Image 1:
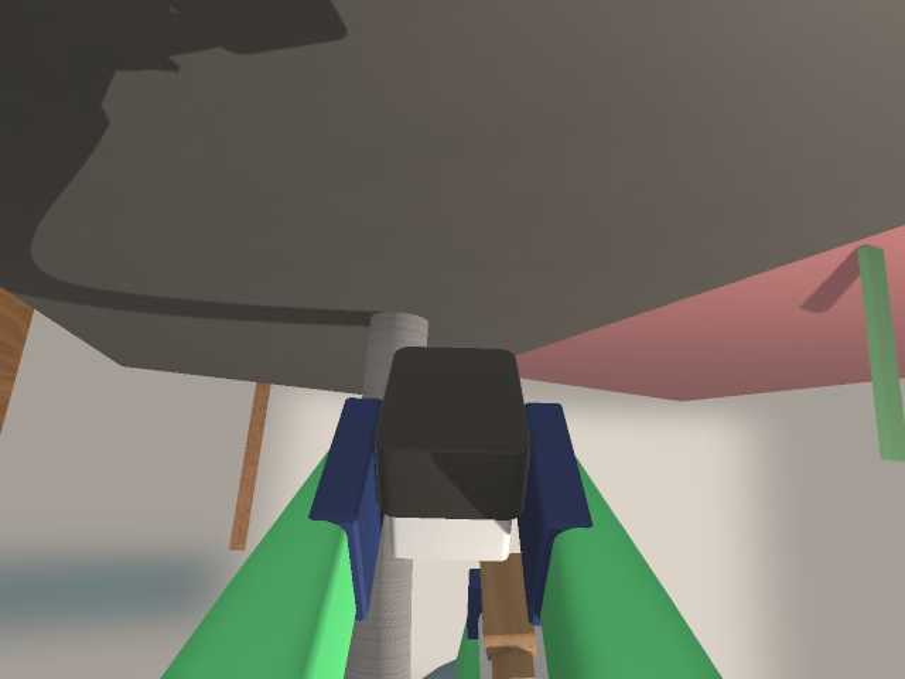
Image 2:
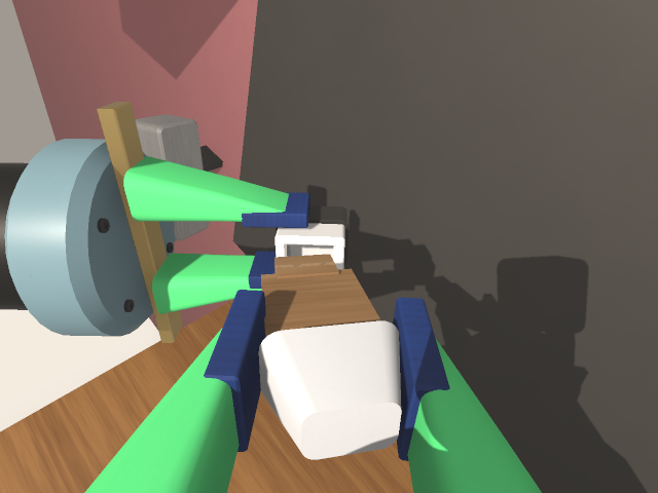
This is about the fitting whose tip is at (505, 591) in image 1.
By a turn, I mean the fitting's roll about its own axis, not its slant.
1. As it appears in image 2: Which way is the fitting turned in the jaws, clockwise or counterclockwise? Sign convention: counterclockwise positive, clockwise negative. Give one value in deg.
1
